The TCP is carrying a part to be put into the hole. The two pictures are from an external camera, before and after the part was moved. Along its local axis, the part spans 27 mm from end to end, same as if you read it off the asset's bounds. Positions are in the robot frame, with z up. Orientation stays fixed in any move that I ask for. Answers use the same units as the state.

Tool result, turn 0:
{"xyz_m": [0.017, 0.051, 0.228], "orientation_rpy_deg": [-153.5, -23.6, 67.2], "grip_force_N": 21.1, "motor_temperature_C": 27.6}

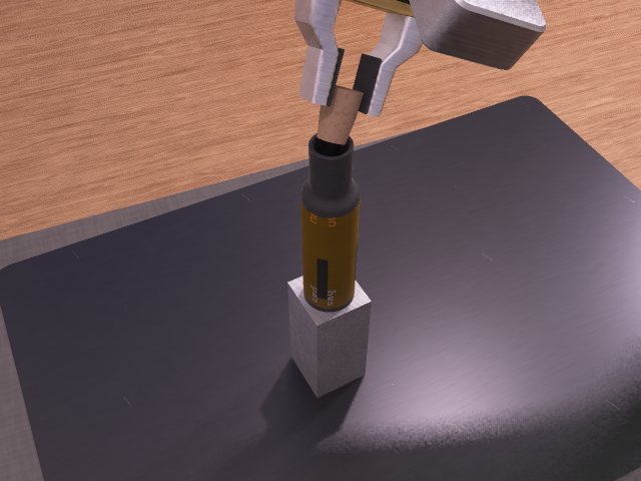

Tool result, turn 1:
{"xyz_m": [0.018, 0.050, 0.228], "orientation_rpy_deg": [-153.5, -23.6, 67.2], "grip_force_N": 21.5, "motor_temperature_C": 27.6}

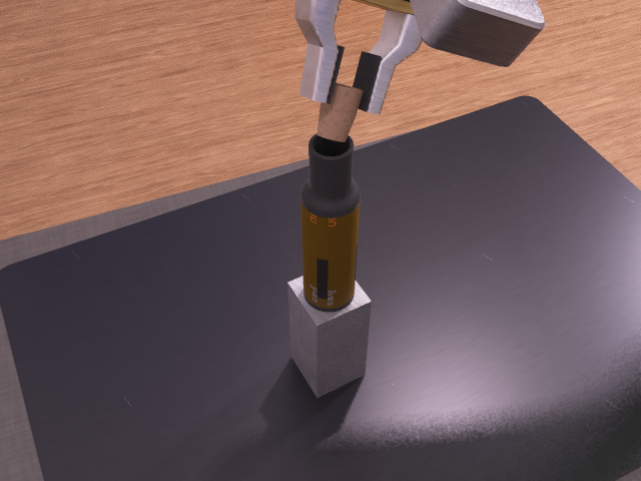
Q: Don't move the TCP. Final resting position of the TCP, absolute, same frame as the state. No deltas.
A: [0.018, 0.050, 0.228]
